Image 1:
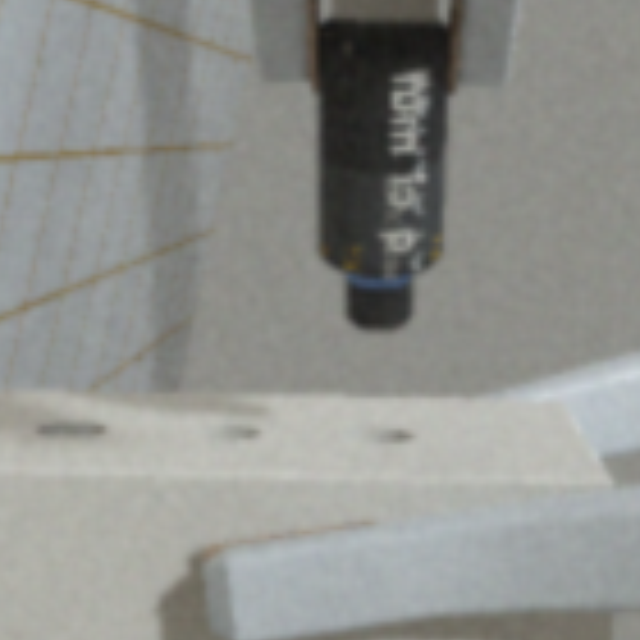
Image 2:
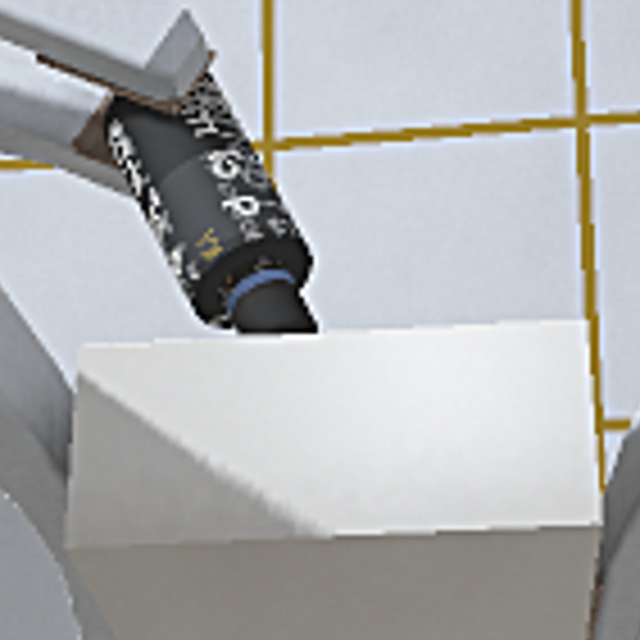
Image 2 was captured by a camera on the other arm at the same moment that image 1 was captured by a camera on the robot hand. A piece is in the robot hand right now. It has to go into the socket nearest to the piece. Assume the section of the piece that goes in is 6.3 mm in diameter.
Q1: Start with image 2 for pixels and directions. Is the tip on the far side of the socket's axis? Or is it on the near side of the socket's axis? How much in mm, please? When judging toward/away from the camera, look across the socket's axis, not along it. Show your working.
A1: Image 2: tip at (286, 345), socket at (326, 466)
Image 1: tip at (378, 314), socket at (377, 435)
Let g be the gap along the axis, d the offset away from image 2's camera, and s the offset to the right in image 2
s ≈ -3.3 mm
In image 2 it looks 10.1 mm out along the axis: 0.88 g - 0.48 d - 0.01 s = 10.1
In image 1 it looks -0.1 mm across the axis (right is positive): -0.99 d - 0.11 s = -0.1
Solving: g = 11.7 mm, d = 0.5 mm
So: 0.5 mm to the far side
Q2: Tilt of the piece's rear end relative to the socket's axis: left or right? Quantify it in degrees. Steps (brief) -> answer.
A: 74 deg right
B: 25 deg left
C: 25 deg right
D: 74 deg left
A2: Tip at (286, 345)
20 mm back along its center line: (195, 175)
If it were straight, that would be at (288, 153)
The difference has a component of 92.7 px left
At about 11.2 px/mm, that's 92.7 / 11.2 = 8.3 mm
Its rear end leans asin(8.3 / 20) = 25° that way, so its tip points right
So: B
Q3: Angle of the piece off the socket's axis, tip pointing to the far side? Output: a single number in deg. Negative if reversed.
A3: -3
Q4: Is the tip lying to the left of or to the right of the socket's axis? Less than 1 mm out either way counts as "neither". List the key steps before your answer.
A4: Tip at (286, 345), socket at (326, 466)
Gap along the axis ≈ 11.7 mm
Pushed straight in, it lands at (285, 468)
Its miss has a component of 40.7 px left
Scale that way ≈ 12.24 px/mm
Offset = 40.7 / 12.24 = 3.3 mm
So: Left
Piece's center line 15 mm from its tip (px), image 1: (381, 168)
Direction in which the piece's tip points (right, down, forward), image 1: [-0.02, 0.92, 0.39]
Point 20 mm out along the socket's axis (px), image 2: (325, 260)
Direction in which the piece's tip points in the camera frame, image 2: [0.43, 0.82, -0.38]
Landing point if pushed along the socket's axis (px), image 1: (376, 443)
